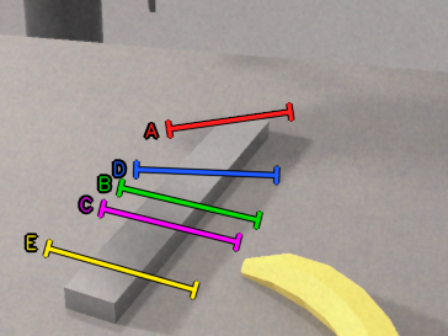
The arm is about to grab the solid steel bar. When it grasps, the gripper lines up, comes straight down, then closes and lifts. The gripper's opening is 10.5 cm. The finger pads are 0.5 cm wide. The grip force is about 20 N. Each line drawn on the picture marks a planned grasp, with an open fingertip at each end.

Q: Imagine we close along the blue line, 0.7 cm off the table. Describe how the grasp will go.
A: It swings in the fingers, since they grip too far from its center of mass.
